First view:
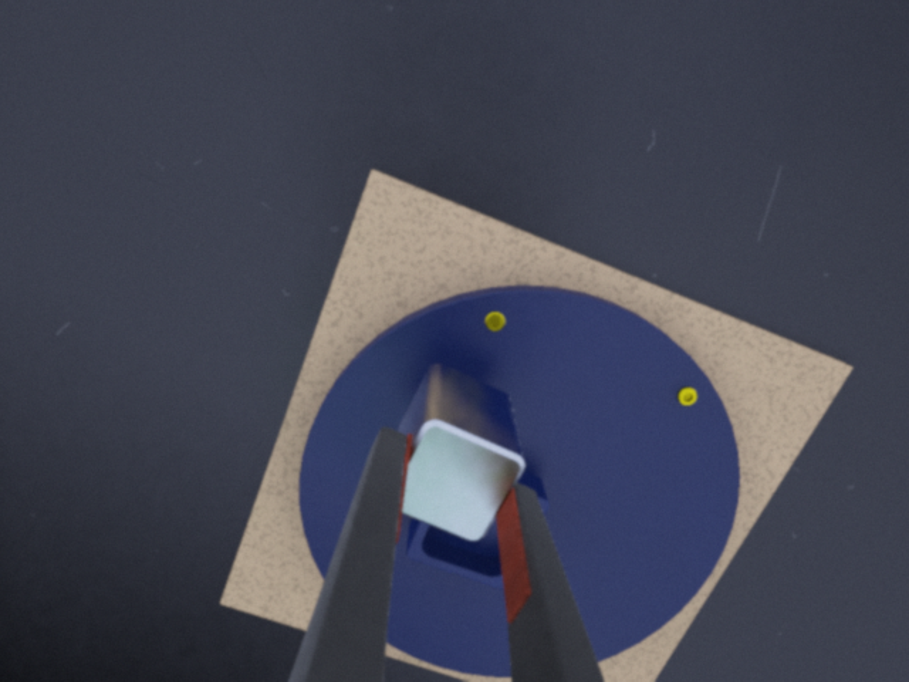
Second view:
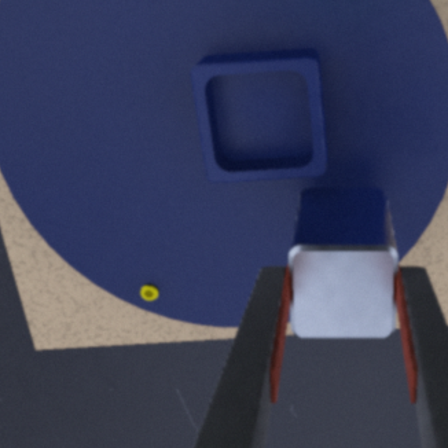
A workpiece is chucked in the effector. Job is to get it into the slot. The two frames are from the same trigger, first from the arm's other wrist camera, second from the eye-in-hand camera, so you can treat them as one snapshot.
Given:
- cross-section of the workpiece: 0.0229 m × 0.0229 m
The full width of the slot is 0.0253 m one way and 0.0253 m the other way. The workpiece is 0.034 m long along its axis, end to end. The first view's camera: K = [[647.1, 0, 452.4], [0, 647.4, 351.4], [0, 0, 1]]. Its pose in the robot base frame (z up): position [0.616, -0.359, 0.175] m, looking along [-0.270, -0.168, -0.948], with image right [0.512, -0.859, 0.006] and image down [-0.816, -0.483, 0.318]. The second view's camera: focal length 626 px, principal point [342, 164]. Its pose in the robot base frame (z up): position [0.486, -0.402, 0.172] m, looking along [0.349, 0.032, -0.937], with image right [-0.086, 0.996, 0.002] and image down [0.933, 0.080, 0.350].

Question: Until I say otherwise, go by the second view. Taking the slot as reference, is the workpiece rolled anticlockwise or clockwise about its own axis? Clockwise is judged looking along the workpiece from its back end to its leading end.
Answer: Clockwise

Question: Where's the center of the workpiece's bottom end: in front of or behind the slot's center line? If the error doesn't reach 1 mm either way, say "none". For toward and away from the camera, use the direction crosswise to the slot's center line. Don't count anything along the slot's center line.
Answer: Behind

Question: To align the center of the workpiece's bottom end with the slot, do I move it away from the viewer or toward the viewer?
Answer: Toward
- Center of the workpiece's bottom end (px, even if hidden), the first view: [454, 414]
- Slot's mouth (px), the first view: [476, 530]
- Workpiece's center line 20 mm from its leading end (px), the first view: [454, 452]
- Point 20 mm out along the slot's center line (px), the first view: [480, 578]
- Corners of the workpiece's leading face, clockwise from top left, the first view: [434, 363], [509, 397], [472, 463], [400, 431]
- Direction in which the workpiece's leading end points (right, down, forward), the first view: [0.00, -0.33, 0.94]
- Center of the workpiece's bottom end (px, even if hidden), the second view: [343, 226]
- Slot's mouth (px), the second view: [260, 122]
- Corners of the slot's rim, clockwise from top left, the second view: [202, 76], [306, 69], [315, 167], [216, 173]
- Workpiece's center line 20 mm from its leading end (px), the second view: [343, 263]
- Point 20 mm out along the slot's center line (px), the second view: [249, 149]
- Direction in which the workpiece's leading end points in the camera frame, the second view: [0.00, -0.33, 0.94]
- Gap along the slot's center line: 0.0003 m
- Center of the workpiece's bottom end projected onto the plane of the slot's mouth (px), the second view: [343, 226]
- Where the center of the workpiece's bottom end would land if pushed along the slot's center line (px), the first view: [454, 414]

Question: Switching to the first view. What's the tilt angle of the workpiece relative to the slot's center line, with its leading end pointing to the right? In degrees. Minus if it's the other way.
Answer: 0.4
